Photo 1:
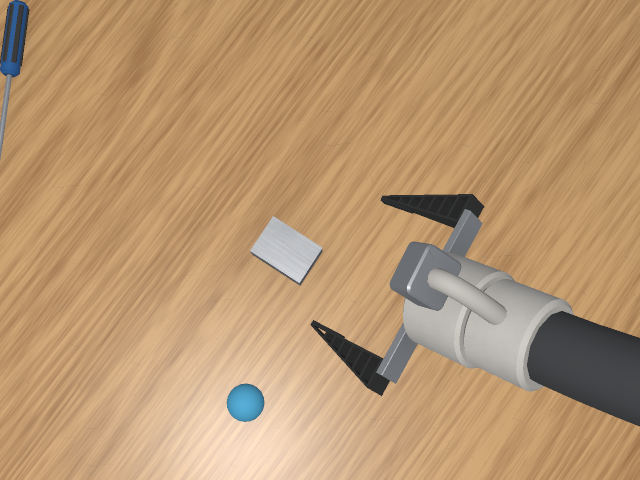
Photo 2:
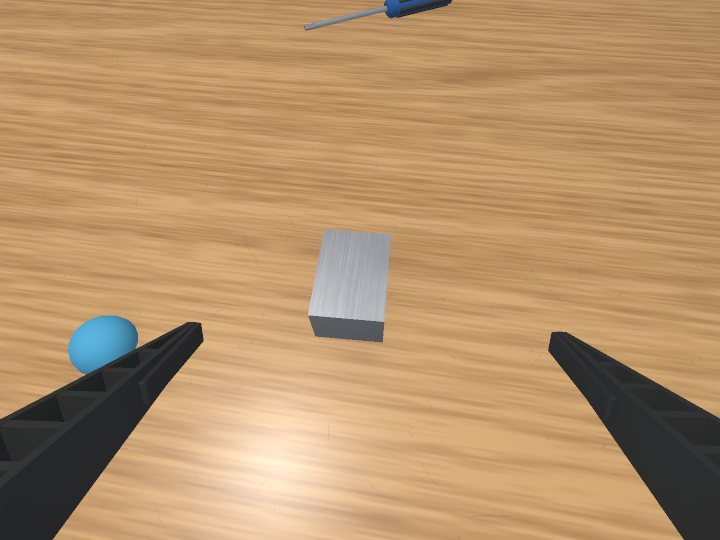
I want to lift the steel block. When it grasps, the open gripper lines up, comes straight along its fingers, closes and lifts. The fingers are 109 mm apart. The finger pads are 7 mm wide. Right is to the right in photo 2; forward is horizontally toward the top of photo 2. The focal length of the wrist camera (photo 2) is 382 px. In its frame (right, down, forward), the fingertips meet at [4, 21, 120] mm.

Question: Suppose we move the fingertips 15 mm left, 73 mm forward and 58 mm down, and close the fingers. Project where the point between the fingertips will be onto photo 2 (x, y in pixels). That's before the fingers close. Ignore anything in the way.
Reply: [342, 247]

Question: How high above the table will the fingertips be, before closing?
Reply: 21 mm

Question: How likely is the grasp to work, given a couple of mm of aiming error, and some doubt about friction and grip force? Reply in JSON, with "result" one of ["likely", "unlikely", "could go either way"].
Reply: {"result": "likely"}
